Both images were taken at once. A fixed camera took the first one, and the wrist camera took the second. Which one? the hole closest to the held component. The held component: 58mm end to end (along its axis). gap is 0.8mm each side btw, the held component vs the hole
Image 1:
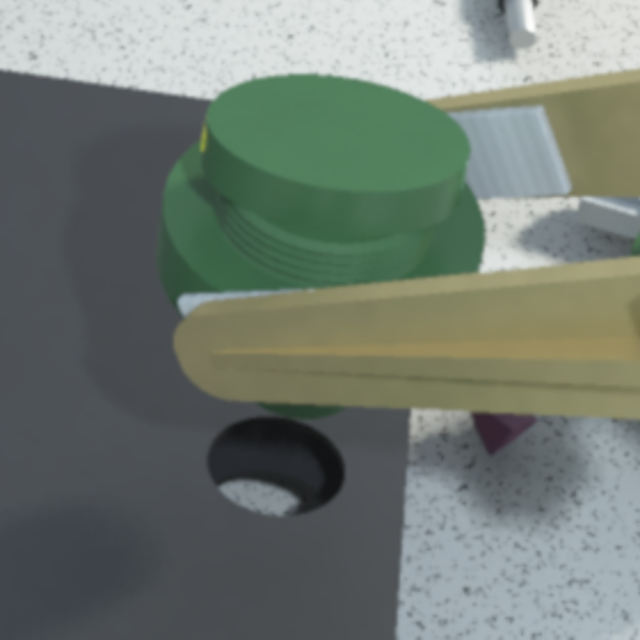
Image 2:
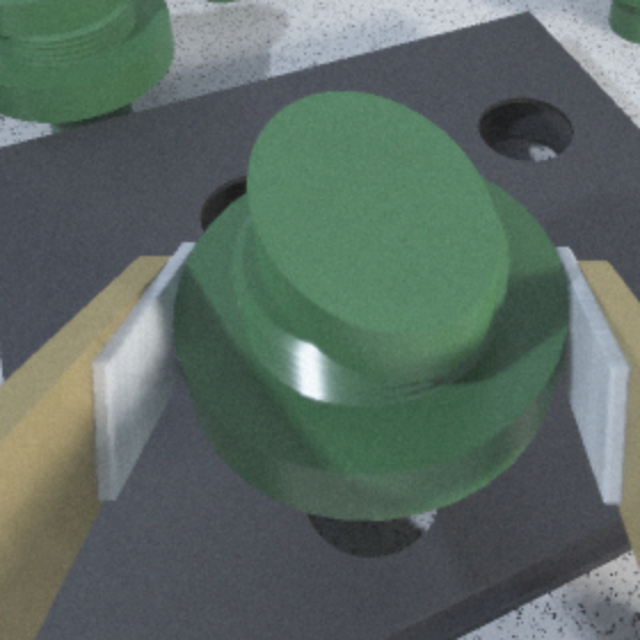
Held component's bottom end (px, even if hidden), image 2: [378, 427]
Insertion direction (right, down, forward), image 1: [-0.11, 0.78, 0.62]
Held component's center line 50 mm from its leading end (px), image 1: [332, 168]
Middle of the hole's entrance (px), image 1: [276, 465]
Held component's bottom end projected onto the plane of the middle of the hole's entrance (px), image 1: [283, 463]
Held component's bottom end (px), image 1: [299, 374]

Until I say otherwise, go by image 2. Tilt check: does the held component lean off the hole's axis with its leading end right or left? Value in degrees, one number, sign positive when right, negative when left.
+1

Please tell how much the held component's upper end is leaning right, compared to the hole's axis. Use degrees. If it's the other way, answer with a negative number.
-1
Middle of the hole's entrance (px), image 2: [373, 486]
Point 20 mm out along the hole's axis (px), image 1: [289, 388]
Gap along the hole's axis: 23.0 mm
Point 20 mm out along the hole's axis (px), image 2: [371, 431]

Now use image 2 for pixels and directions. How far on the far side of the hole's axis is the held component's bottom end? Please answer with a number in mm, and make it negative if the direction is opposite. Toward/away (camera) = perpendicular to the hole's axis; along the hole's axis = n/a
-1.0
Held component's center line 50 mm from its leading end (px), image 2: [371, 237]
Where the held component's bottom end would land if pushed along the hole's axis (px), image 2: [379, 491]
